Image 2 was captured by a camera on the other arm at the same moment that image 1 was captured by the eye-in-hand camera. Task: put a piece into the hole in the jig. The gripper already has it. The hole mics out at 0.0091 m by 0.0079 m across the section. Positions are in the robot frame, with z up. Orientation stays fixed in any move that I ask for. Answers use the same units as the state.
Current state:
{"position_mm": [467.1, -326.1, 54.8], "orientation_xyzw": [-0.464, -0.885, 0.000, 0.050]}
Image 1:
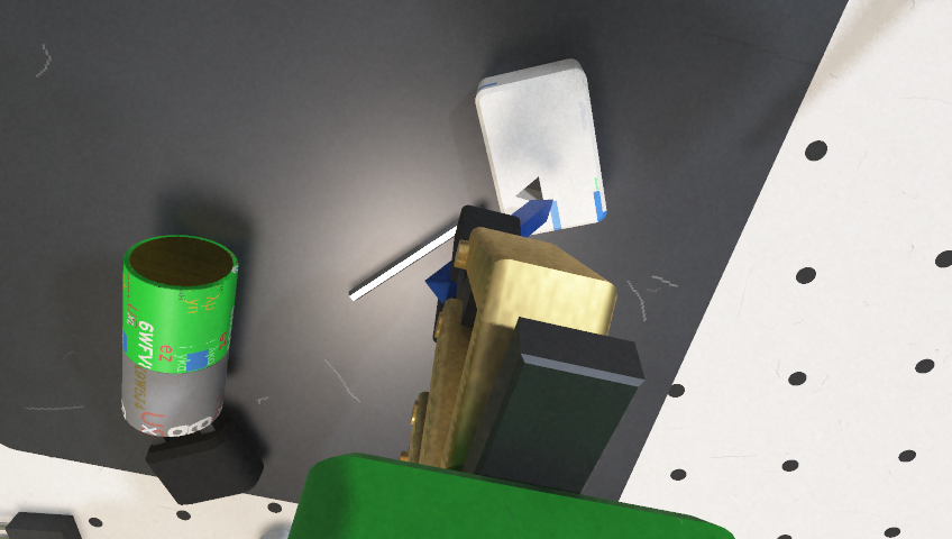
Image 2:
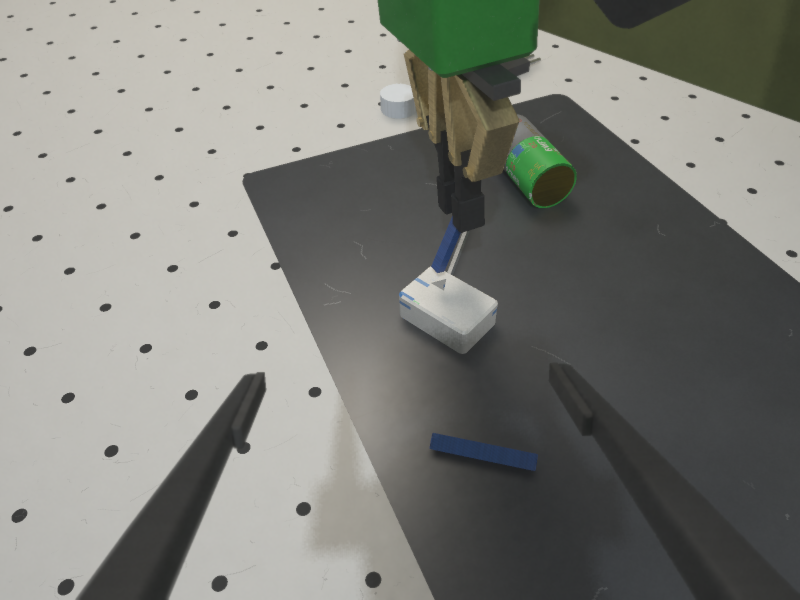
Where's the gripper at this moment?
[467.1, -326.1, 54.8]
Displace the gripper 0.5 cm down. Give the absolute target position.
[467.1, -326.1, 49.8]
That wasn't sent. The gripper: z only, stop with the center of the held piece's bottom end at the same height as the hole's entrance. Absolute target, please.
[467.1, -326.1, 43.1]
